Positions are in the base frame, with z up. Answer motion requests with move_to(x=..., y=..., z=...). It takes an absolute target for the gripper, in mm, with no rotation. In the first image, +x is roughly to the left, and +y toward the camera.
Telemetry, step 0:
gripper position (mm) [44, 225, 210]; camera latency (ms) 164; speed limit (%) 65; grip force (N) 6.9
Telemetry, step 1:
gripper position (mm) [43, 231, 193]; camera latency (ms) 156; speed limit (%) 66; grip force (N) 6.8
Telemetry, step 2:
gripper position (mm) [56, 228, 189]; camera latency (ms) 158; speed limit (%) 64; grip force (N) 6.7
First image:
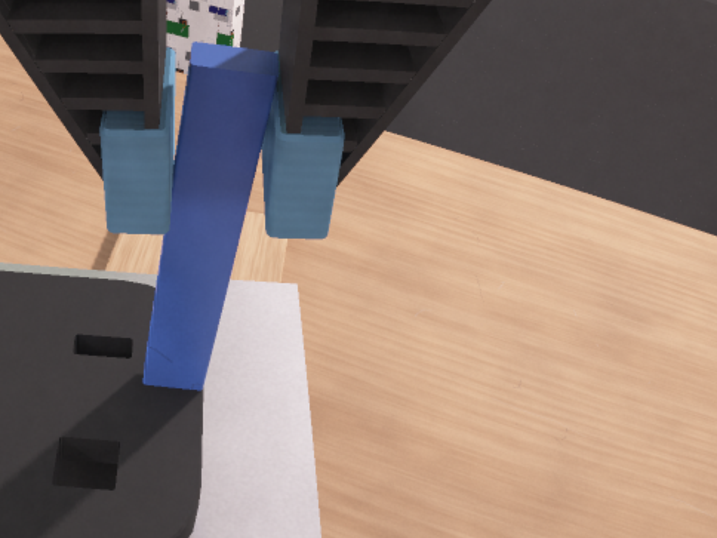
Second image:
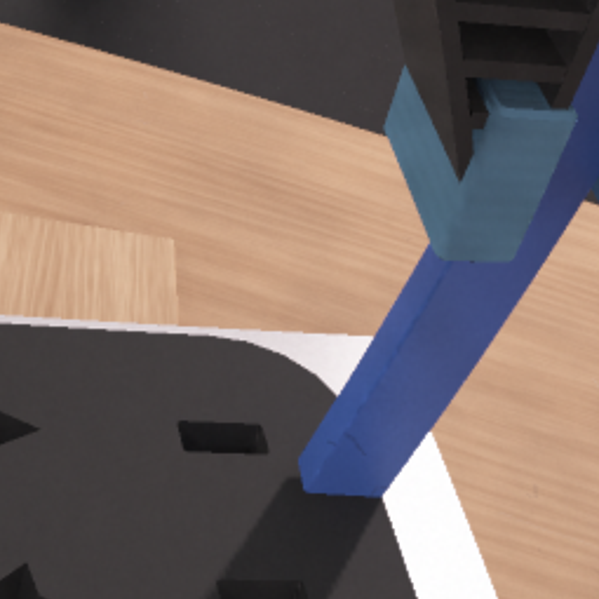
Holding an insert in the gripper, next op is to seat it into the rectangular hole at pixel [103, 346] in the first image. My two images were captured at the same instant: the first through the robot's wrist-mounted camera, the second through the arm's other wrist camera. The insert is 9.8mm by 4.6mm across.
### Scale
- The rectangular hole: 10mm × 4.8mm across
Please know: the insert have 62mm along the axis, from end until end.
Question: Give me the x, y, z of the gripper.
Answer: [56, 228, 189]
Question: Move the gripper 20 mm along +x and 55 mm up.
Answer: move_to(x=76, y=228, z=244)
